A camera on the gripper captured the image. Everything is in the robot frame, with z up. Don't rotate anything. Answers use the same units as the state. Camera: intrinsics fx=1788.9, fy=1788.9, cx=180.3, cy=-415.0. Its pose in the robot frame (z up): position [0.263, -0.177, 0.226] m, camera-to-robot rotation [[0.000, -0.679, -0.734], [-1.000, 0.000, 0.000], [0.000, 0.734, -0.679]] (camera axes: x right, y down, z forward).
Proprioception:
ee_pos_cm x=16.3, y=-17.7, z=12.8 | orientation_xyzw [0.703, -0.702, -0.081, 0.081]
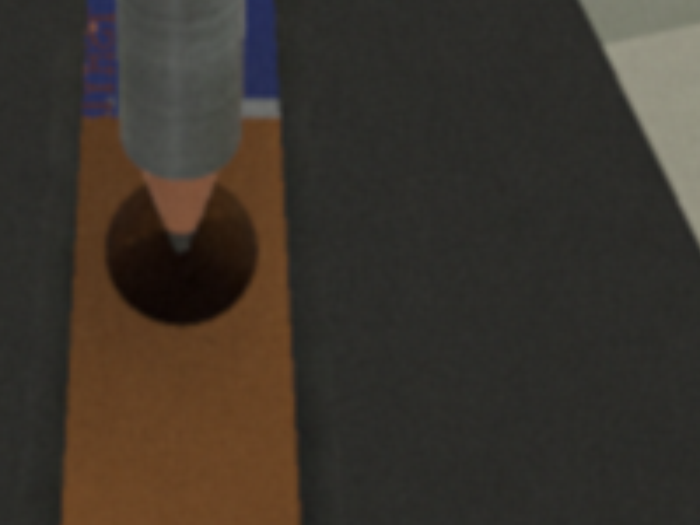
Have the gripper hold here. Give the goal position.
x=16.3, y=-17.7, z=12.8
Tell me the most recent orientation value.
[0.703, -0.702, -0.081, 0.081]
